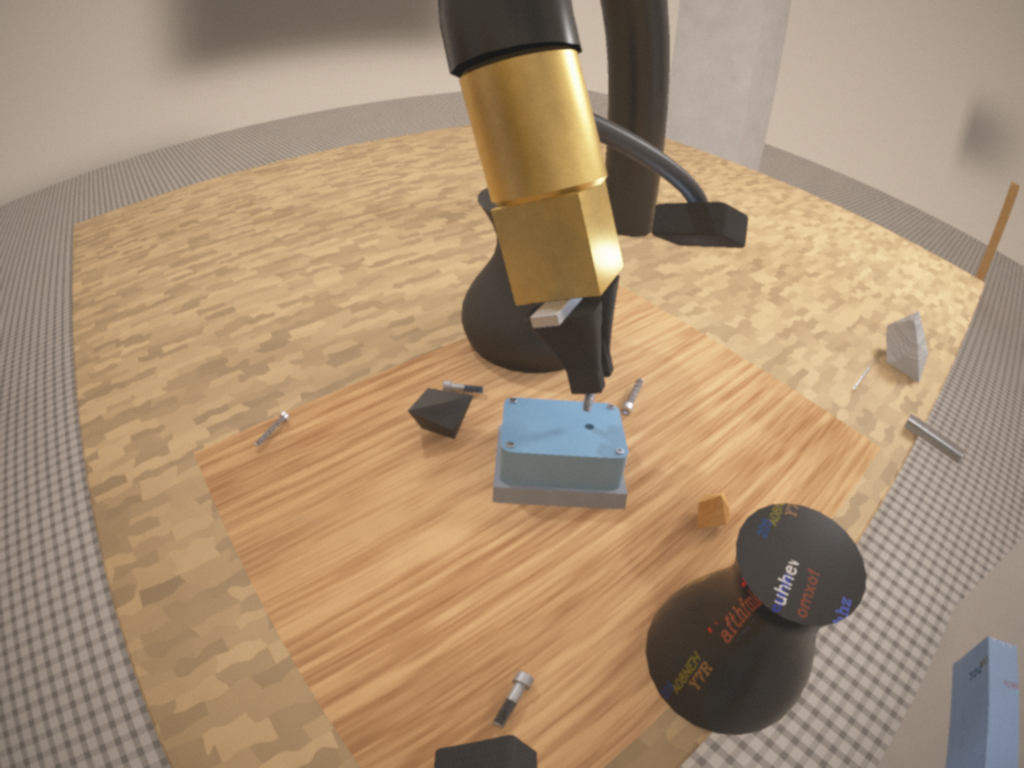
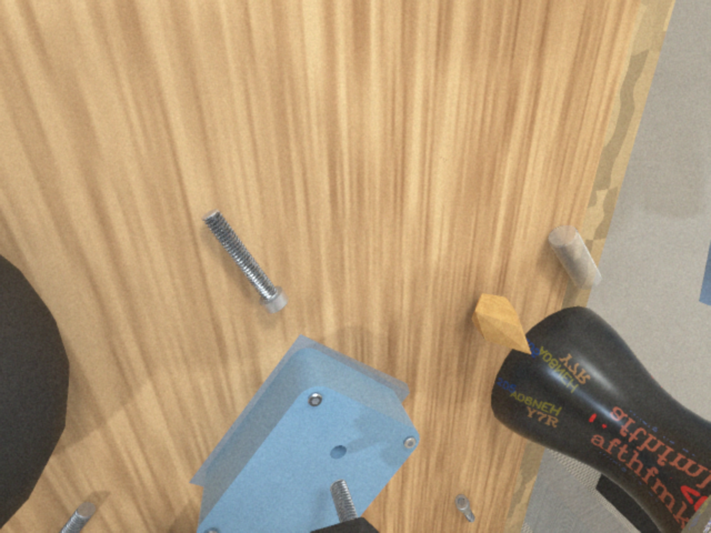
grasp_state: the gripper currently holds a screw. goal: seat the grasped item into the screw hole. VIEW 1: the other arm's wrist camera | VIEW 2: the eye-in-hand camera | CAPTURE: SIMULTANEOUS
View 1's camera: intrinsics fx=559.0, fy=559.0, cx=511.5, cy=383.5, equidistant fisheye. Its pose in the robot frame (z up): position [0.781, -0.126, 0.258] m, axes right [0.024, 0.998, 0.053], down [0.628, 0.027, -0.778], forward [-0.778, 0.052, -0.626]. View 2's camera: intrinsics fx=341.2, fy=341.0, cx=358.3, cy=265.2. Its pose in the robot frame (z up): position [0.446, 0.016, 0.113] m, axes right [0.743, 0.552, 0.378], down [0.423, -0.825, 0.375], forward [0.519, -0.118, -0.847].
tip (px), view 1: (587, 409)
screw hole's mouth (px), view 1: (589, 426)
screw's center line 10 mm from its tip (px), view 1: (589, 395)
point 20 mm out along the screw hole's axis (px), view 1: (593, 399)
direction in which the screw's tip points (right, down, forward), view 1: [-0.06, 0.81, 0.58]
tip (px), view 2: (337, 485)
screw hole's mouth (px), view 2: (338, 452)
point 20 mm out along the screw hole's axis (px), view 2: (352, 502)
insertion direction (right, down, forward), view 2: [-0.28, -0.31, 0.91]
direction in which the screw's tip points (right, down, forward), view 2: [-0.34, -0.34, 0.88]
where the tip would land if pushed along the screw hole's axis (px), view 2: (330, 457)
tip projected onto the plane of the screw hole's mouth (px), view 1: (584, 425)

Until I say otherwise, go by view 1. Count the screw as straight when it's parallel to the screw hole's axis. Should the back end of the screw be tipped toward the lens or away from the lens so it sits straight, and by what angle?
Away from the lens, 4°

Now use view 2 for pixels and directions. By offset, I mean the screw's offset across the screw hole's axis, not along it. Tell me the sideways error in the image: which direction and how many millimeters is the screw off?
Left, 3.1 mm

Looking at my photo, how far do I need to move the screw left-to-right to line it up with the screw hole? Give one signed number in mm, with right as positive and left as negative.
+3.1 mm
